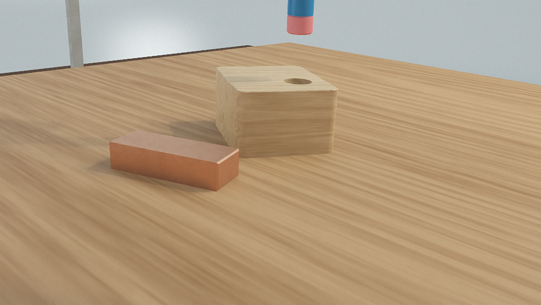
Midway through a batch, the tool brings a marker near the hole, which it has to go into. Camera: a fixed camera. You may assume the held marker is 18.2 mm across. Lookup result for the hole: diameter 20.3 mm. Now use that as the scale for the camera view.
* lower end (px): (299, 32)
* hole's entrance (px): (297, 81)
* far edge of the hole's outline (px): (298, 78)
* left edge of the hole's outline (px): (283, 80)
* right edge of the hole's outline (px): (312, 82)
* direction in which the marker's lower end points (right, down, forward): [-0.03, 0.92, 0.39]
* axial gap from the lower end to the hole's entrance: 33.2 mm
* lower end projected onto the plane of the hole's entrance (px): (296, 79)
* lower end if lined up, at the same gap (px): (300, 33)
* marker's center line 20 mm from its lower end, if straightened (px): (301, 3)
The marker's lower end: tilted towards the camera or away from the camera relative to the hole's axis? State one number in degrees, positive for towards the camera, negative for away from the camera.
-3
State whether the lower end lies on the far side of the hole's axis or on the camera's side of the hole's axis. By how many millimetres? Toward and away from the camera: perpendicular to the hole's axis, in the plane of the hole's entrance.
Hard to tell from this view: probably between 2.0 mm to the camera's side and 12.0 mm to the far side. A closer look or another angle would help.
